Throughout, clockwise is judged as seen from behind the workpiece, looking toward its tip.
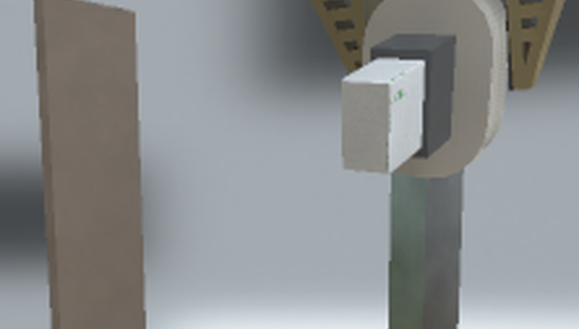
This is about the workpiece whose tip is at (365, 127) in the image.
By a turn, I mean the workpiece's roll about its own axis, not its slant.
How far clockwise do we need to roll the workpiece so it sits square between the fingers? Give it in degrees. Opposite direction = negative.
8
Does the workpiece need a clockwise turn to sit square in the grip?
yes
